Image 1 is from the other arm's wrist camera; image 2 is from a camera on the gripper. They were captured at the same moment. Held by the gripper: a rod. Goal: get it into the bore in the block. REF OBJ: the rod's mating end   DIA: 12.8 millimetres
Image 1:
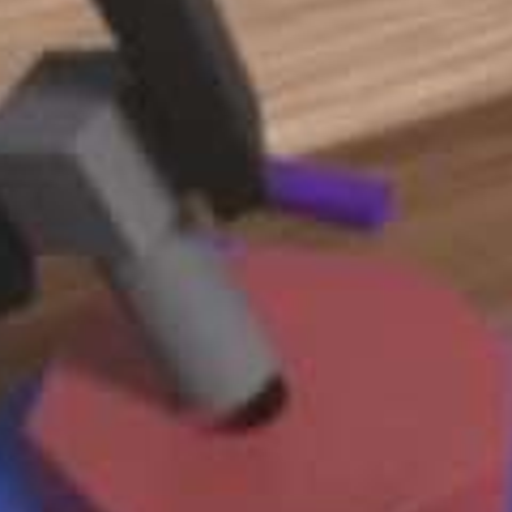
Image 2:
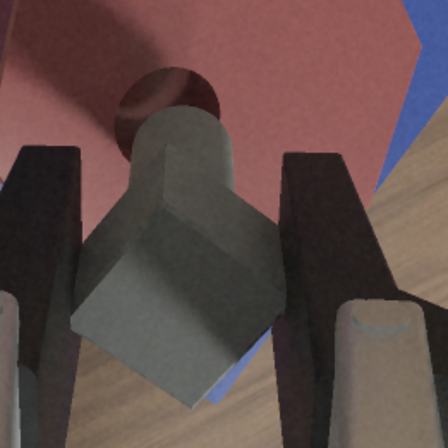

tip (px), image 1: (226, 374)
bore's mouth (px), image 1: (227, 397)
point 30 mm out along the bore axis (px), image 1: (208, 185)
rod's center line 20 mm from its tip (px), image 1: (150, 249)
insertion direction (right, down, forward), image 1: [0.02, 0.78, 0.63]
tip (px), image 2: (182, 153)
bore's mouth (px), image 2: (168, 121)
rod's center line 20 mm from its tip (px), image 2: (180, 219)
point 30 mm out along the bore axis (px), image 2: (259, 210)
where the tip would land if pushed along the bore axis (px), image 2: (168, 138)
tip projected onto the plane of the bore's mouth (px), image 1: (229, 409)

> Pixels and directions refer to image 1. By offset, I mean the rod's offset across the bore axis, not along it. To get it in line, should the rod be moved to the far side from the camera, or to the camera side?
To the far side from the camera, 2.4 mm.

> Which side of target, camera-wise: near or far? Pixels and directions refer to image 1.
Near.

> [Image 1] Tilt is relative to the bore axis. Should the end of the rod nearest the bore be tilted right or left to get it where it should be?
left

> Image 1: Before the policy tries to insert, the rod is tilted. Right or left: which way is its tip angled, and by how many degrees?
Right, 20.9 degrees

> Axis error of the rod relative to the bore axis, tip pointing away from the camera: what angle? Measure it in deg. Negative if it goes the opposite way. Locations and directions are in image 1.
1.0

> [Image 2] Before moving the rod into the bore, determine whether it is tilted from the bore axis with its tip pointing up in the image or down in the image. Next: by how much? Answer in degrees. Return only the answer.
0.4° up
